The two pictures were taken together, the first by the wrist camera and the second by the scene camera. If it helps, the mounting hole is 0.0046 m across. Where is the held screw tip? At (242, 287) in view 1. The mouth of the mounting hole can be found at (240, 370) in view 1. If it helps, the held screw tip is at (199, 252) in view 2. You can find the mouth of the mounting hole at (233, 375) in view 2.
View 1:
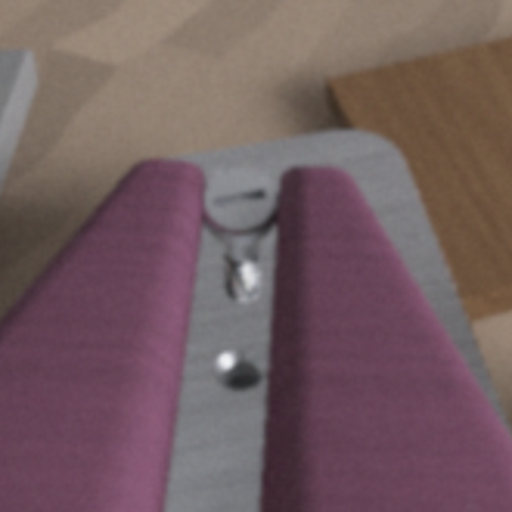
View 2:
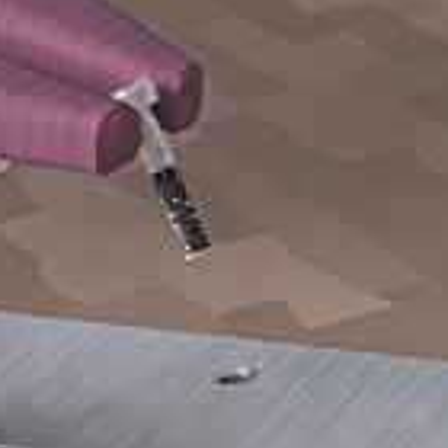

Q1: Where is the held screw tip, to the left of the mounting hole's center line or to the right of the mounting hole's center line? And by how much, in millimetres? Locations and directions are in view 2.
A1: 4 mm left
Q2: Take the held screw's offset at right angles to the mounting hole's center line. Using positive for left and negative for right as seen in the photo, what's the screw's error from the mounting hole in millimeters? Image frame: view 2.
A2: +4 mm
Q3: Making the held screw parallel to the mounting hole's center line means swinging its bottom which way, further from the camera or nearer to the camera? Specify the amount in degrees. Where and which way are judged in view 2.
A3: 12.1 deg further
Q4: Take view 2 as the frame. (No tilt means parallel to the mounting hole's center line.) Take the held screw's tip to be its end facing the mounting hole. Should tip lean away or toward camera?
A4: away
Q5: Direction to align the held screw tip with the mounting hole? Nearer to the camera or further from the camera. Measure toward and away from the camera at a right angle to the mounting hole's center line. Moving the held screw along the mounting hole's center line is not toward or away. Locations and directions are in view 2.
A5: Nearer
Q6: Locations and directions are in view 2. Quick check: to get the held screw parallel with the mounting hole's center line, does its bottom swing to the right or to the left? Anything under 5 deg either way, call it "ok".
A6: Left
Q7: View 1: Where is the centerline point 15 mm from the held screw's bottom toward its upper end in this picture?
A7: (240, 235)
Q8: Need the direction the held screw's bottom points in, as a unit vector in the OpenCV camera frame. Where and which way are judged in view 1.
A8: [-0.05, 0.43, 0.90]
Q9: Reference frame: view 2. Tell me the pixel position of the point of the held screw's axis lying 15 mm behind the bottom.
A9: (154, 151)
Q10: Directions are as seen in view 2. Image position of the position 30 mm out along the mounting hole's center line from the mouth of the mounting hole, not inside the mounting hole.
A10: (223, 166)
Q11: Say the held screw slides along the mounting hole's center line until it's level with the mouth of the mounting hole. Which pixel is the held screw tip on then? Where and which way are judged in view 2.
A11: (206, 374)
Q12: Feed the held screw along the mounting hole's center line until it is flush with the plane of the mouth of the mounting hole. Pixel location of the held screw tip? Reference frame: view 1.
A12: (252, 392)
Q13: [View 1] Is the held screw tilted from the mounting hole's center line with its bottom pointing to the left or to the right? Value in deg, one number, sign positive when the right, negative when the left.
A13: -1.1
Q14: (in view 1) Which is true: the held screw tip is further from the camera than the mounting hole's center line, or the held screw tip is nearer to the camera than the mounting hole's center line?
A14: Nearer
